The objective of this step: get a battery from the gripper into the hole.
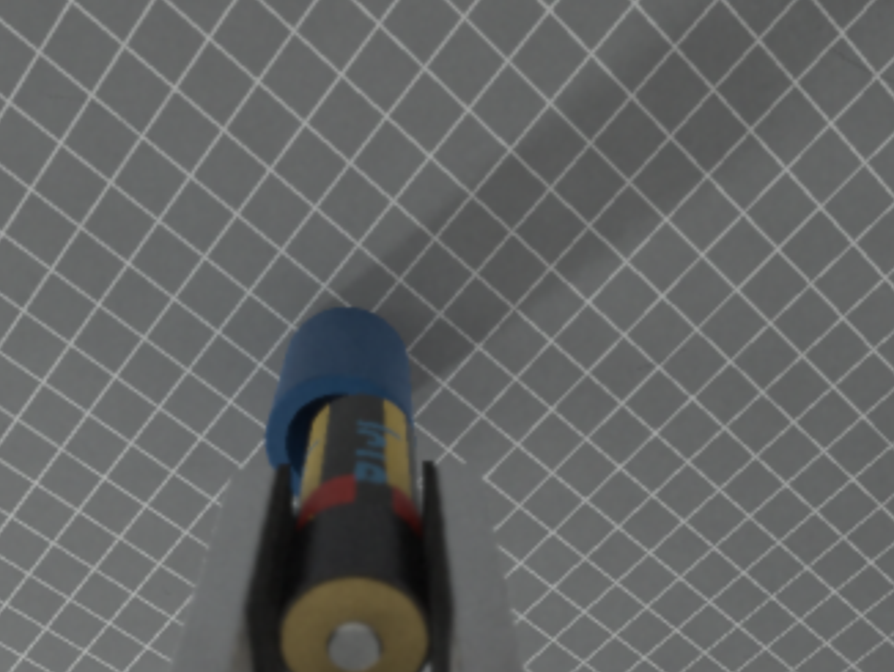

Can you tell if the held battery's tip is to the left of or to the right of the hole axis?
right
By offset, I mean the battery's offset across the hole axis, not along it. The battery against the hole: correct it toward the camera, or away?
away
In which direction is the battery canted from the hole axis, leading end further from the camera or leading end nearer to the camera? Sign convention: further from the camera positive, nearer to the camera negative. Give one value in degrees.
+3
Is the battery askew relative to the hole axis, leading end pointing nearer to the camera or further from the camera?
further
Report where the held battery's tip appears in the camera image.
(361, 443)
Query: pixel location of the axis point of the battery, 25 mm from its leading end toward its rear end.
(358, 522)
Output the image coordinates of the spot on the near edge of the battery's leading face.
(365, 393)
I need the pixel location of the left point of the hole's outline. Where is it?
(285, 441)
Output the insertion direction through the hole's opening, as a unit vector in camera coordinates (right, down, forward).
[-0.03, -0.48, 0.88]
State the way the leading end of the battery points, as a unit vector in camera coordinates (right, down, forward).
[-0.04, -0.44, 0.90]
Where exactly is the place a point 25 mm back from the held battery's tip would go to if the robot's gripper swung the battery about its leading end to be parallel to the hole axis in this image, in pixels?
(357, 531)
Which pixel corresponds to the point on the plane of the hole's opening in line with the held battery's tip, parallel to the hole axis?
(362, 423)
